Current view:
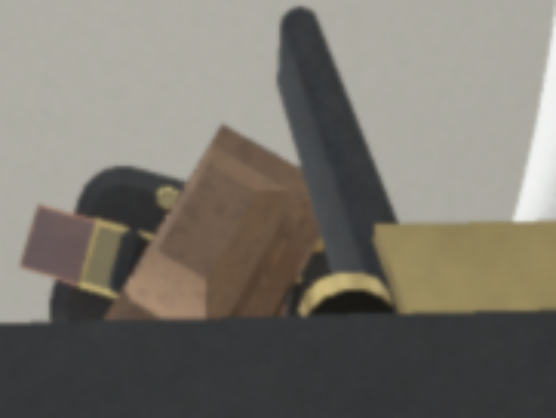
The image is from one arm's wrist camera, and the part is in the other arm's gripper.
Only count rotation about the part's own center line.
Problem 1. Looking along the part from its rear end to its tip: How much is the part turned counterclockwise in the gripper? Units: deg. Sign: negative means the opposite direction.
15
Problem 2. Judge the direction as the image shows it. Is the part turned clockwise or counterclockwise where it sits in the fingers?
Clockwise
